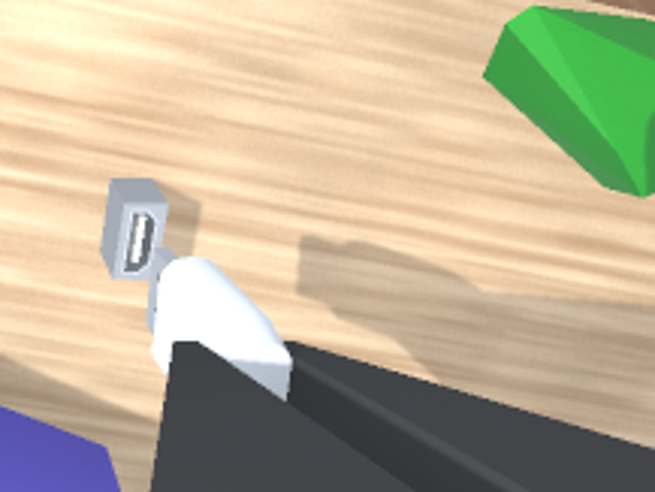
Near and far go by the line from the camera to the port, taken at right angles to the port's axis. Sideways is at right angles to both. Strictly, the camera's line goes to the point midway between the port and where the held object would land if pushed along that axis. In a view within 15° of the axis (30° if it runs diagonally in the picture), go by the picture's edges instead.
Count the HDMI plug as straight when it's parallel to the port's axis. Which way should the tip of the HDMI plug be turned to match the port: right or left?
Right
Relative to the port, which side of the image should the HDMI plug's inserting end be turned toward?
Right
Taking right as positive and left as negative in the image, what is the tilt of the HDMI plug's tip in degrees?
-6.9°
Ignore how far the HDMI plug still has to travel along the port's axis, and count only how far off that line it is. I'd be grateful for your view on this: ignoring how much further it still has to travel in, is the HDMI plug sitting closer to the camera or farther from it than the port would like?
closer
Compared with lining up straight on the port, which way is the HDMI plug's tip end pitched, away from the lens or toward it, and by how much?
Away from the lens, 4.5°
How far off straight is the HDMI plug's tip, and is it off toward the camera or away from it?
4.5°, away from the camera
